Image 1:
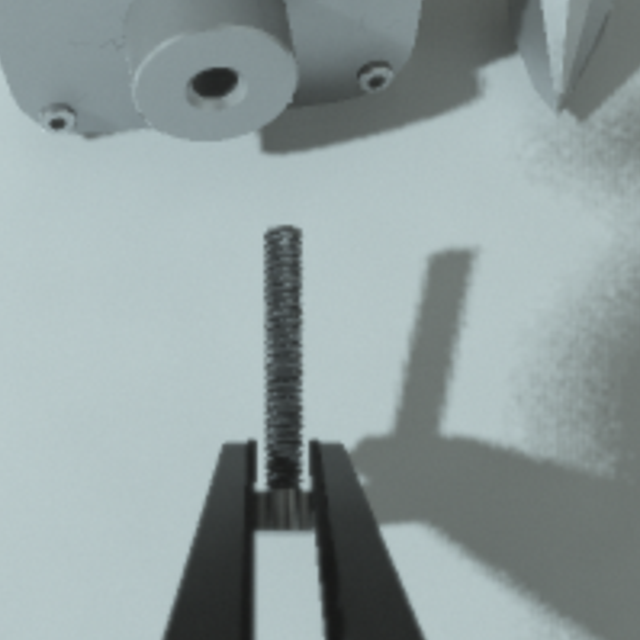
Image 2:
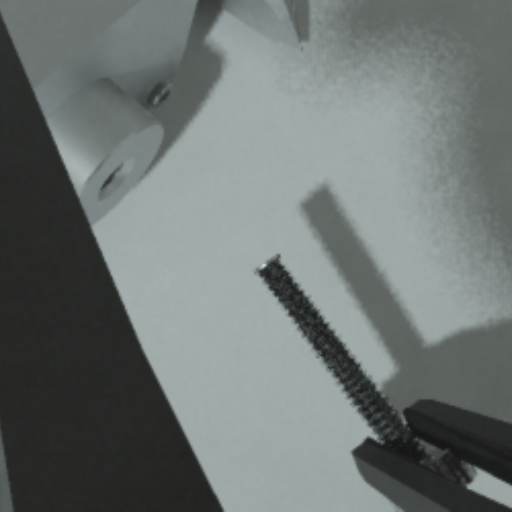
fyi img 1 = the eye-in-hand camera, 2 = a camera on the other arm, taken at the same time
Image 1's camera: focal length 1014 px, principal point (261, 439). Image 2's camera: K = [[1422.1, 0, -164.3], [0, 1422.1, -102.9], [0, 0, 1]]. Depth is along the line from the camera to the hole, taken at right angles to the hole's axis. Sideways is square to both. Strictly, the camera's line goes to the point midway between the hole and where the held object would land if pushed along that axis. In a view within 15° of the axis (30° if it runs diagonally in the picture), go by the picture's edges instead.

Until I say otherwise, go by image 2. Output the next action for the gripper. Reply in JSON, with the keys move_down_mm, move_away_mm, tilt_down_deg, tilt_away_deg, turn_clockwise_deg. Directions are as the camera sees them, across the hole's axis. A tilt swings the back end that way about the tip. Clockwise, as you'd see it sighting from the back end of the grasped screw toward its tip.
{"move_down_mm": 5.3, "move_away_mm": -1.1, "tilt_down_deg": -13, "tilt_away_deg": -8, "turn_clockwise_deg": 0}
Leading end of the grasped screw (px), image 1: (283, 231)
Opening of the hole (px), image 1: (216, 89)
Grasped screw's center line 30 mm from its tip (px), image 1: (283, 473)
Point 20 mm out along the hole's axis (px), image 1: (237, 216)
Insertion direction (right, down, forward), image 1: [-0.15, -0.92, 0.35]
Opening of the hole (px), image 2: (116, 179)
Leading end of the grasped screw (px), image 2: (265, 262)
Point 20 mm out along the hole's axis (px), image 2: (219, 270)
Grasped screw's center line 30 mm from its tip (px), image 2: (405, 449)
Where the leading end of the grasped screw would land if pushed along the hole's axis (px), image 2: (140, 154)
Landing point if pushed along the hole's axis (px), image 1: (255, 77)
